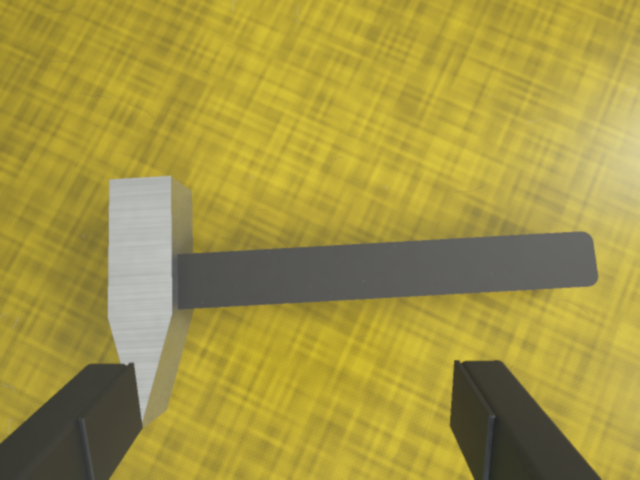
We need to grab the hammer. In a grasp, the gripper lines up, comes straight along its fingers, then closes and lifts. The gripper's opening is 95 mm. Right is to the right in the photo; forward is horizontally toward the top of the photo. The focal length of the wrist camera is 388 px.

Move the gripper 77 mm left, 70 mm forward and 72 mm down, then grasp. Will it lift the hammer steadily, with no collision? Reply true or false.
true

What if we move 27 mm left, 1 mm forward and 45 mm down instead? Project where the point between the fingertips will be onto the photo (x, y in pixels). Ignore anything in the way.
(239, 361)

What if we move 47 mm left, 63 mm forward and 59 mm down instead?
(207, 223)

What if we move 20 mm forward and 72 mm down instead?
(306, 312)

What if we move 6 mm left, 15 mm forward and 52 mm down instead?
(290, 327)

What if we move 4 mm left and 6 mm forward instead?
(281, 372)

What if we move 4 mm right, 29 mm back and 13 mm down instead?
(308, 476)

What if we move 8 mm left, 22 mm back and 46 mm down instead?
(282, 419)

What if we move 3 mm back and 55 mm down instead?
(304, 368)
